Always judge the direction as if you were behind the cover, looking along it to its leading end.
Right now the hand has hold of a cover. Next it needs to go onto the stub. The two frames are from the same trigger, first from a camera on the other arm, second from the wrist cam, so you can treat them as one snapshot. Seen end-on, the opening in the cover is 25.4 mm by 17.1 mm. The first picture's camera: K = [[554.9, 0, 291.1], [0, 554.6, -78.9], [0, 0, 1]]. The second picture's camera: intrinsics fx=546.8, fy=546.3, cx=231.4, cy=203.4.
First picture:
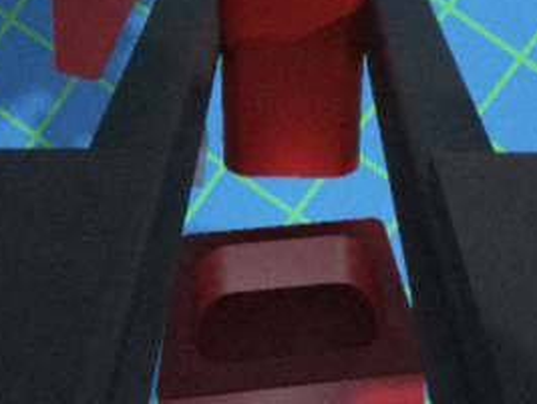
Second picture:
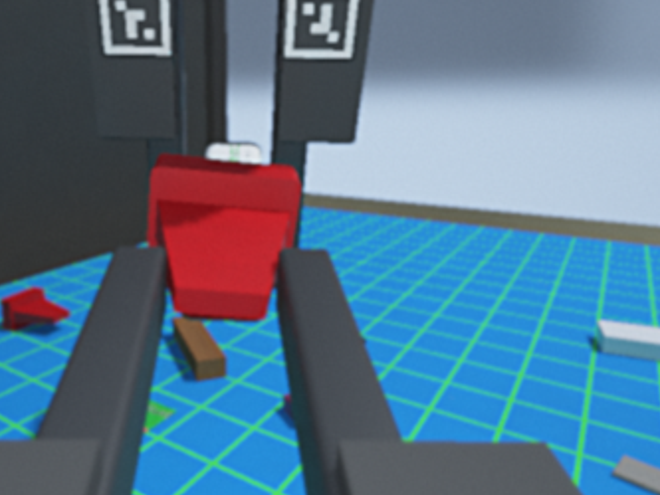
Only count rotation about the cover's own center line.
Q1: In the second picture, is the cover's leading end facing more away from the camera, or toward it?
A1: Away
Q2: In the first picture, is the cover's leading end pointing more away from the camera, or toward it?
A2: Toward
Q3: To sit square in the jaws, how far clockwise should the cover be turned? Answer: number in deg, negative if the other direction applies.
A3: -5.0
